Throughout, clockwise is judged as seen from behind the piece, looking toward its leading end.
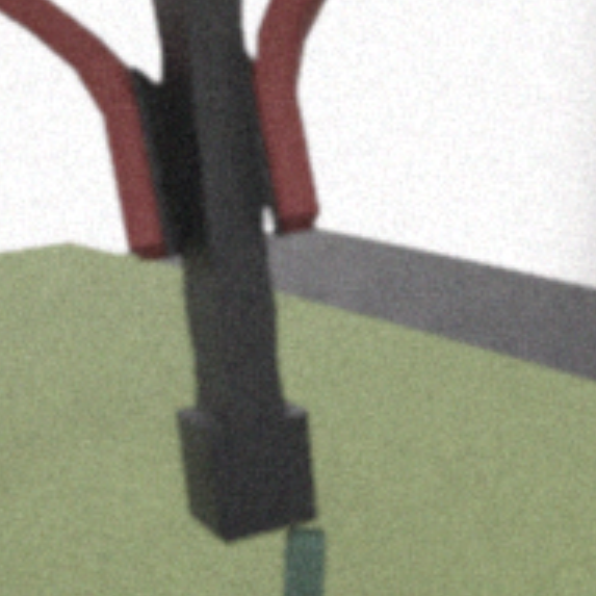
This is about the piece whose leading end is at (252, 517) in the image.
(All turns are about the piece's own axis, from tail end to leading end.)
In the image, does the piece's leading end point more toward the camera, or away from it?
away
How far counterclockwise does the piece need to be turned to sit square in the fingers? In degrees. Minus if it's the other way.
-27
